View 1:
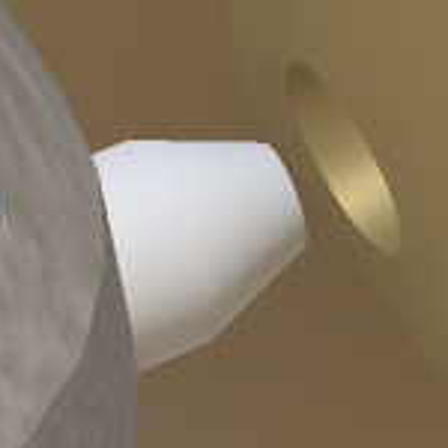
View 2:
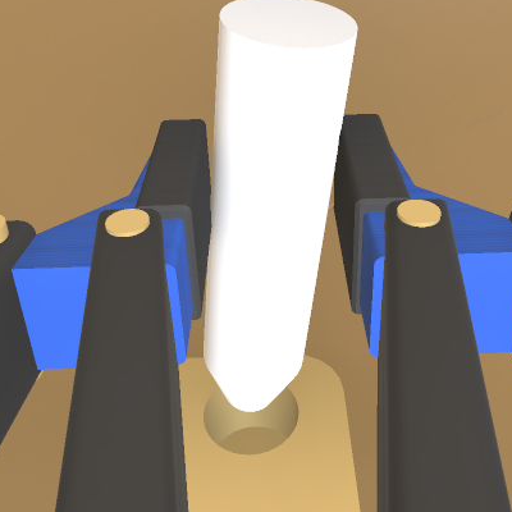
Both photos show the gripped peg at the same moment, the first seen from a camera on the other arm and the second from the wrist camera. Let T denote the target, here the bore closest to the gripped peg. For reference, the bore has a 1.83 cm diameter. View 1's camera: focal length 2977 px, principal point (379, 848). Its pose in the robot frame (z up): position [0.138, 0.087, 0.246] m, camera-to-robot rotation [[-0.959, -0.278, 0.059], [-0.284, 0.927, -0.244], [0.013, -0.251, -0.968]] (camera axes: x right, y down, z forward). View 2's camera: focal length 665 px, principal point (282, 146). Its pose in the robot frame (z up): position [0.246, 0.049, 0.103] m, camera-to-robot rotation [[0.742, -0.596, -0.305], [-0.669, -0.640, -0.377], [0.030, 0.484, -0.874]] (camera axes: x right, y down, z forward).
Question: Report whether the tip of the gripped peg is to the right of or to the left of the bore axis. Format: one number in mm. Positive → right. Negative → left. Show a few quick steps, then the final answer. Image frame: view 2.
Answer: Leading end at (249, 390), bore at (251, 412)
Gap along the axis ≈ 6.1 mm
Pushed straight in, it lands at (250, 412)
Its miss has a component of 0.3 px left
Scale that way ≈ 5.24 px/mm
Offset = 0.3 / 5.24 = 0.1 mm
Answer: -0.1
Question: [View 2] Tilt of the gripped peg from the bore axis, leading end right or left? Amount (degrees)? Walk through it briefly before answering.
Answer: Leading end at (249, 390)
50 mm back along its center line: (272, 169)
If it were straight, that would be at (235, 159)
The difference has a component of 36.7 px right
At about 6.71 px/mm, that's 36.7 / 6.71 = 5.5 mm
Its rear end leans asin(5.5 / 50) = 6° that way, so its leading end points left
Answer: Left, 6 degrees
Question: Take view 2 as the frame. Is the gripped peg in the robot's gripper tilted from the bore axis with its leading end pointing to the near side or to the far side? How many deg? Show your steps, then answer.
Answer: Leading end at (249, 390)
50 mm back along its center line: (272, 169)
If it were straight, that would be at (235, 159)
The difference has a component of 10.7 px to the near side
At about 3.41 px/mm, that's 10.7 / 3.41 = 3.1 mm
Its rear end leans asin(3.1 / 50) = 4° that way, so its leading end points to the far side
Answer: Far side, 4 degrees
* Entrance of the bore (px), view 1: (343, 159)
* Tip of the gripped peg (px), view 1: (283, 195)
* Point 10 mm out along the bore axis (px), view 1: (243, 217)
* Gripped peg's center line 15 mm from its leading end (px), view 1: (121, 261)
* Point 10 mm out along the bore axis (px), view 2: (248, 375)
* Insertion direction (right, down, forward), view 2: [0.02, 0.87, 0.48]
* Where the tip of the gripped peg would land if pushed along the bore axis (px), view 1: (343, 160)
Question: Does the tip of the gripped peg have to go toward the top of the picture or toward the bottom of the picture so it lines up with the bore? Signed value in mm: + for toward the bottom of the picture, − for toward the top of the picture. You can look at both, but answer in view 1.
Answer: -0.1
